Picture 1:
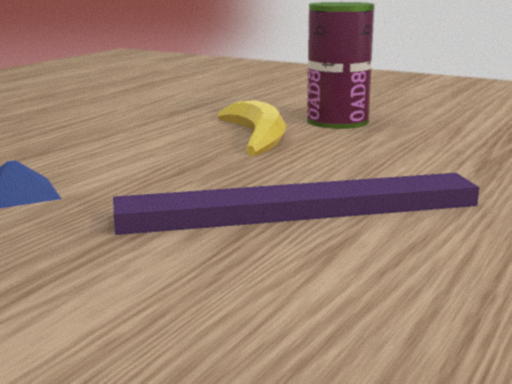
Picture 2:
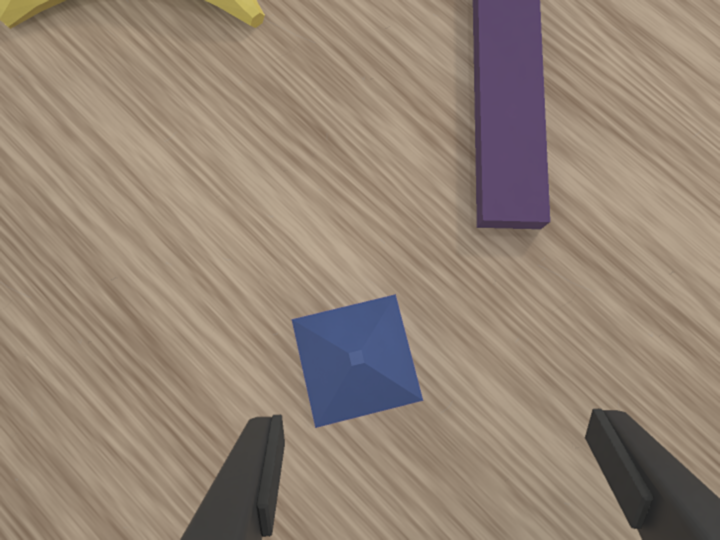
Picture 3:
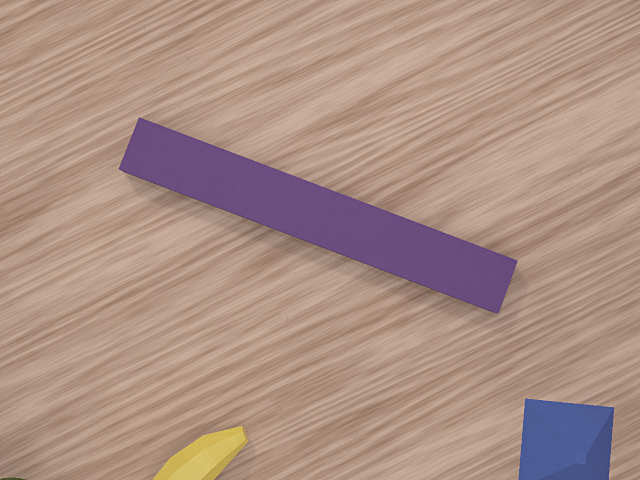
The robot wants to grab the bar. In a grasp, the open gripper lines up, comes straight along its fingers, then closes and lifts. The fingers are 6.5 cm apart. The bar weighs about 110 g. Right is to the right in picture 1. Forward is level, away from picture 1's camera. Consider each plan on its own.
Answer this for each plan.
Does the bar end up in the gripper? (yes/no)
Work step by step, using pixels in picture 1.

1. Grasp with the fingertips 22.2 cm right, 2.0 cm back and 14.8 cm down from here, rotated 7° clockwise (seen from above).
Open fingertips: [287, 181] and [302, 212]
Their height above the table: 1.2 cm
Way in: clear.
The fingers overlap it by 0.7 cm from their tips.
Width at the pads: 3.5 cm
Once gripped, the pads press on it about 5° from head-on.
Weight: about 110 g
Center of mass: [298, 201]
The pads can hold that.
Answer: yes

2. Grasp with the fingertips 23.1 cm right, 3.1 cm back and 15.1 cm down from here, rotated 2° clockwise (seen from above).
Open fingertips: [294, 189] and [322, 221]
Their height above the table: 0.9 cm
Way in: clear.
The fingers overlap it by 1.0 cm from their tips.
Width at the pads: 3.5 cm
Once gripped, the pads press on it head-on.
Weight: about 110 g
Center of mass: [298, 201]
The pads can hold that.
Answer: yes
